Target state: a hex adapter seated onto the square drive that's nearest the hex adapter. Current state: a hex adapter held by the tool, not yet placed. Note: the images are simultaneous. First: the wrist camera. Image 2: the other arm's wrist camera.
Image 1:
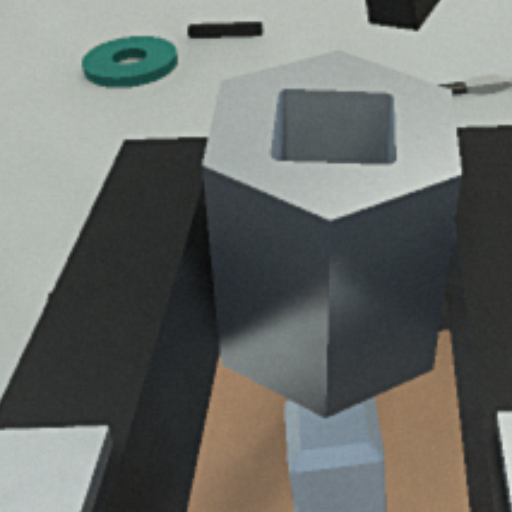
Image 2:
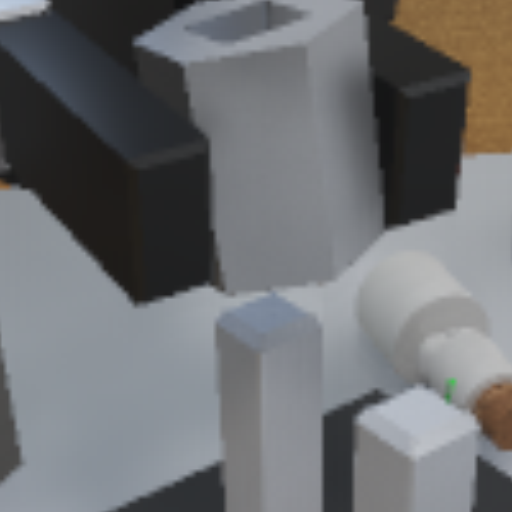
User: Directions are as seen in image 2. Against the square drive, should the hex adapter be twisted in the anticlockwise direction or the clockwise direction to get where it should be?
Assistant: anticlockwise

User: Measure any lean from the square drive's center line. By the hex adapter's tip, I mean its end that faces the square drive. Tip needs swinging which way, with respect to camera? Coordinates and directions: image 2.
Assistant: Away from the camera.

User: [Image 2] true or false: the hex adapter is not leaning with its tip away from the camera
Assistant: true

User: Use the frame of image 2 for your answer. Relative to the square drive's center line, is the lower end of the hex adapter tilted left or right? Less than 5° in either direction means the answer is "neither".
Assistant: Right

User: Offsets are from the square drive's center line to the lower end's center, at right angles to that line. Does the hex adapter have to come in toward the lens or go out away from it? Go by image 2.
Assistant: out

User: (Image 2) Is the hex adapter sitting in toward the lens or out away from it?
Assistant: in
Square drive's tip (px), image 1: (332, 420)
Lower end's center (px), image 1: (329, 322)
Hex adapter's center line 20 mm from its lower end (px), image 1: (332, 208)
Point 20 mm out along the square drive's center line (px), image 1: (321, 308)
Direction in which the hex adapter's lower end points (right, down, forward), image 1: [-0.06, 0.76, 0.65]
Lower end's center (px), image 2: (281, 249)
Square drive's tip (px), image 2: (268, 312)
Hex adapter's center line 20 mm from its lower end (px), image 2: (260, 113)
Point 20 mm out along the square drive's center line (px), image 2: (265, 190)
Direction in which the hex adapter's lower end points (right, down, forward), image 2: [0.18, 0.77, 0.61]
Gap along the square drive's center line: 13.1 mm
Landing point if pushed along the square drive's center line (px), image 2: (282, 327)
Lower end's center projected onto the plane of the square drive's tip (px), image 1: (335, 391)

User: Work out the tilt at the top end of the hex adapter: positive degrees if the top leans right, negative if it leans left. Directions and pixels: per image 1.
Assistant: +4°

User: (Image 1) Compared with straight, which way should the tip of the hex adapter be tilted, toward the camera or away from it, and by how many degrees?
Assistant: Toward the camera, 6°
